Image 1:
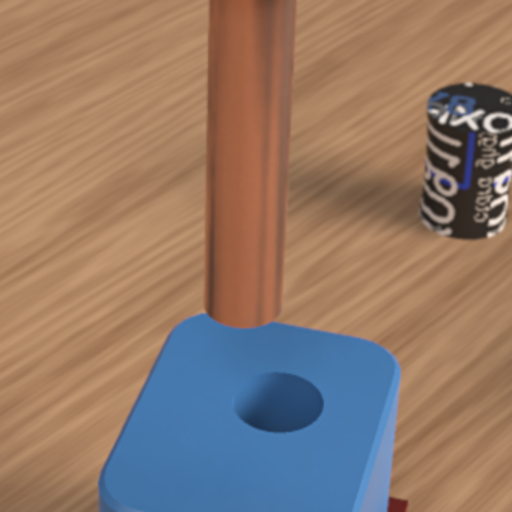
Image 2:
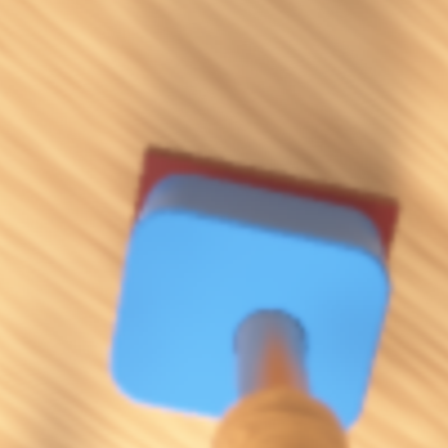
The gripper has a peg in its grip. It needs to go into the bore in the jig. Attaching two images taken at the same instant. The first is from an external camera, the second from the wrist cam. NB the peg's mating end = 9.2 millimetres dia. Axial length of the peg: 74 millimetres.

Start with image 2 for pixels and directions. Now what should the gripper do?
Swing the peg's tail end 2 degrees left, pivoting on its tip. Move the peg 4.5 mm farther from the camera. Then push it straight in.
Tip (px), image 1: [242, 304]
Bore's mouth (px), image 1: [277, 401]
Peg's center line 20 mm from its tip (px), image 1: [247, 155]
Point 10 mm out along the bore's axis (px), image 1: [280, 337]
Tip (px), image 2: [269, 343]
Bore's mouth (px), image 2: [270, 345]
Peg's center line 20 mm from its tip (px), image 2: [273, 389]
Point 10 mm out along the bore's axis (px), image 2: [269, 365]
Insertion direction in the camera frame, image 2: [0.00, -0.41, 0.91]
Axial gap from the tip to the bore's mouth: 14.5 mm
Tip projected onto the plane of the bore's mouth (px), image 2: [270, 314]
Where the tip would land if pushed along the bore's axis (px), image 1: [240, 399]
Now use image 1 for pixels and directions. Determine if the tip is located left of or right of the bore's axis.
Left
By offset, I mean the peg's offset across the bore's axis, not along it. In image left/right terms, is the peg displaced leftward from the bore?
Yes
